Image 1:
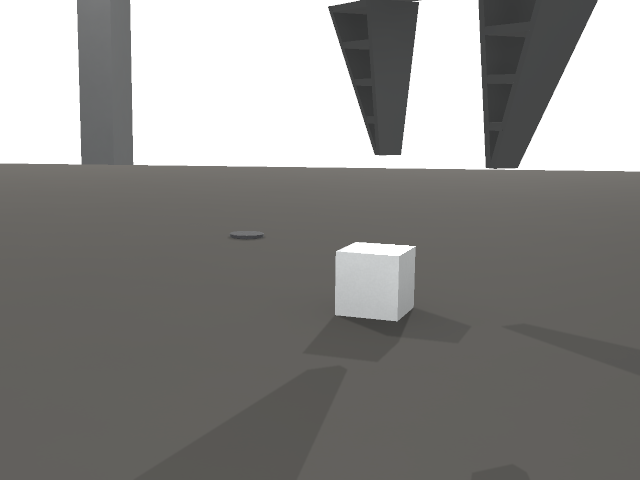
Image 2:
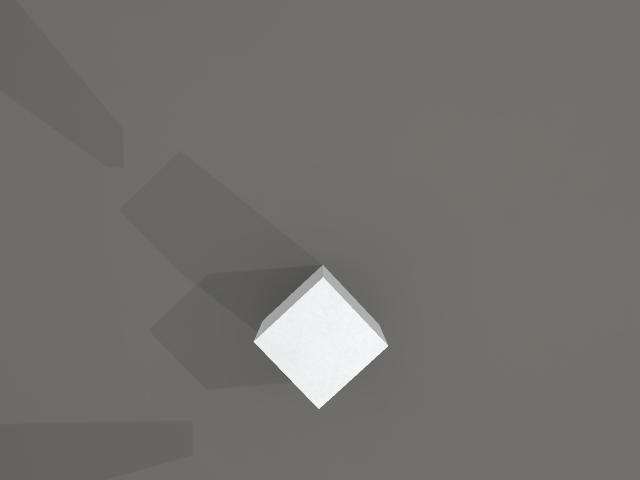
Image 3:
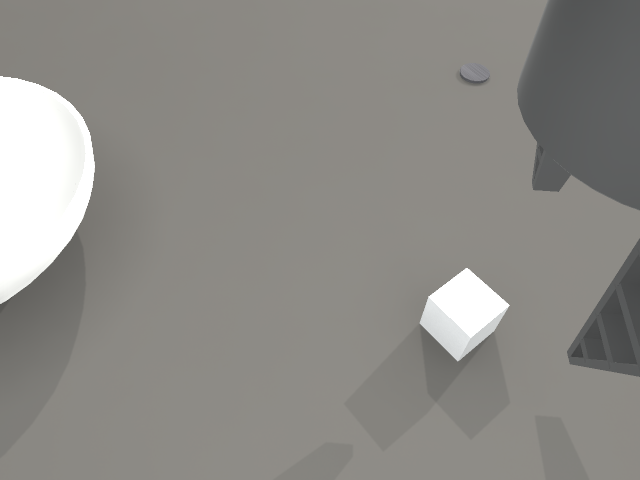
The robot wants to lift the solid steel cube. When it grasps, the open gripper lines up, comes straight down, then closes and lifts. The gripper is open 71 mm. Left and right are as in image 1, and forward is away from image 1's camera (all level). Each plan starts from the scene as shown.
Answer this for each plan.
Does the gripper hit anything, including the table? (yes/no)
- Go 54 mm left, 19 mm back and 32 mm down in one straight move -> no
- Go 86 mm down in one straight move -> yes
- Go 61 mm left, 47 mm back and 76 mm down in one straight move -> yes
